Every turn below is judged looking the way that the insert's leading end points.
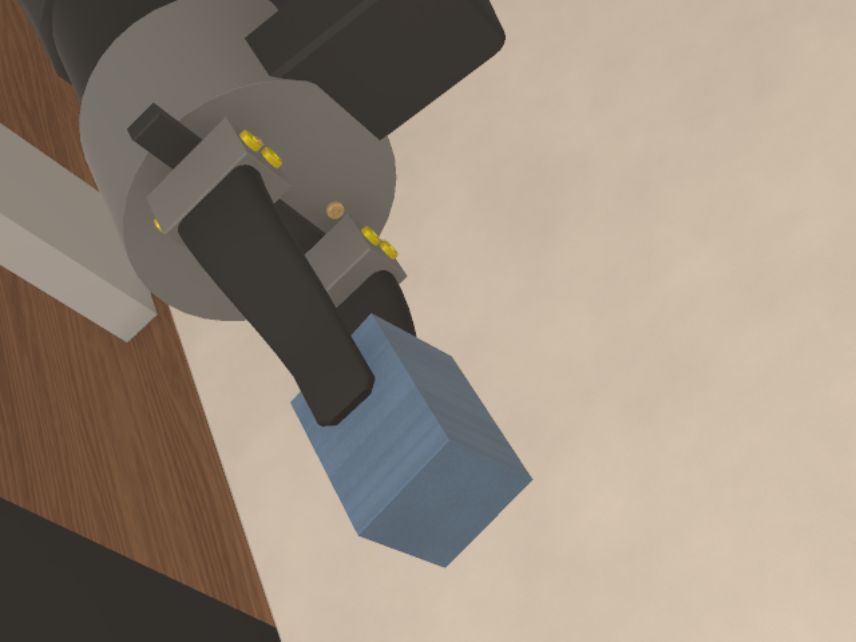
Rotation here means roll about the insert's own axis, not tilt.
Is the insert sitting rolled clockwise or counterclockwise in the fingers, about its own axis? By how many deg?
Clockwise, 6°
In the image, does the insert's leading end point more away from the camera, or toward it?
Toward
